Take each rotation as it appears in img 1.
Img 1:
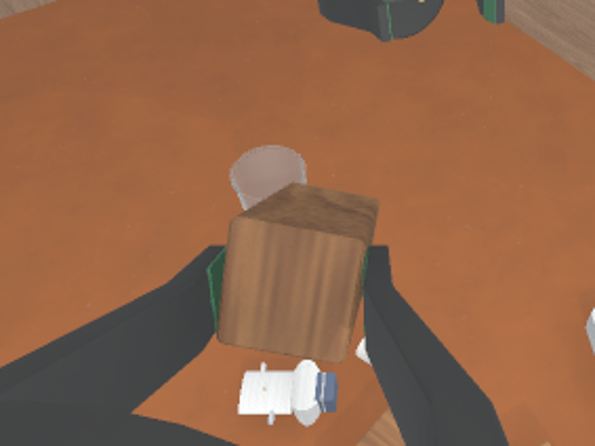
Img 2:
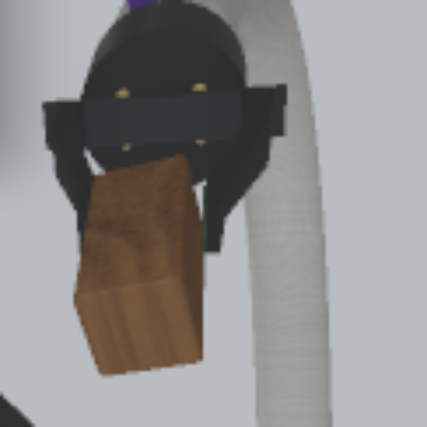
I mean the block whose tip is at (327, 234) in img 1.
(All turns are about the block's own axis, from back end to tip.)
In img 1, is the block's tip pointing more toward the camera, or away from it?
away
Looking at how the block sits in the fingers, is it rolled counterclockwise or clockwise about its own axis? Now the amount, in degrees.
11 deg clockwise
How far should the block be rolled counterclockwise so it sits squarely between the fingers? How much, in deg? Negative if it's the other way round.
11
